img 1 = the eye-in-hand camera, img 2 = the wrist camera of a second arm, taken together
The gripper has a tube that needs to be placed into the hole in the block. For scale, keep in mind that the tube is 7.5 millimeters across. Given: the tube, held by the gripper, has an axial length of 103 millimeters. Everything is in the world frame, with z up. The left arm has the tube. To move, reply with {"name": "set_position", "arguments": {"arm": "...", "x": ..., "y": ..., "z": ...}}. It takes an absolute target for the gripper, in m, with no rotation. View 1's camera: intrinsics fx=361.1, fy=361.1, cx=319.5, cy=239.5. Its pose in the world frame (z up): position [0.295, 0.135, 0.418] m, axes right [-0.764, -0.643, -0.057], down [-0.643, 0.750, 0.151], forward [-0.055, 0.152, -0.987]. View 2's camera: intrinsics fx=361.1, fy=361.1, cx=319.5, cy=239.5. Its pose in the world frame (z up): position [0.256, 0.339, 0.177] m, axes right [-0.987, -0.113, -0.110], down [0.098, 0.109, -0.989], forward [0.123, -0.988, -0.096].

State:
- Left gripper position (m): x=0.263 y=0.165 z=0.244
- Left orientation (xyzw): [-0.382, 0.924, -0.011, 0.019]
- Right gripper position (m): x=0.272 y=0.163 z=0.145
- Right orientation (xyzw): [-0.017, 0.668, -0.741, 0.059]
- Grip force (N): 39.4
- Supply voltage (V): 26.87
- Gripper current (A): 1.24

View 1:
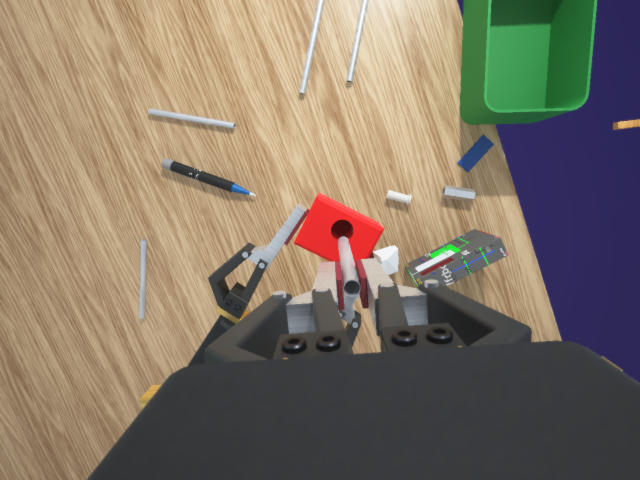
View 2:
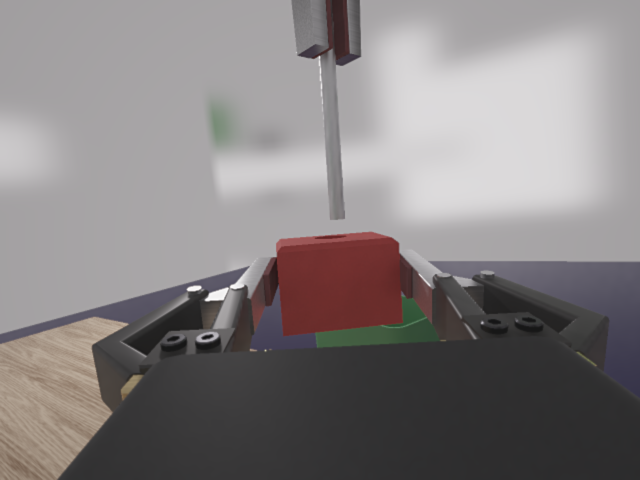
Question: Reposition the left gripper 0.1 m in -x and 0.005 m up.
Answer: {"name": "set_position", "arguments": {"arm": "left", "x": 0.163, "y": 0.165, "z": 0.249}}
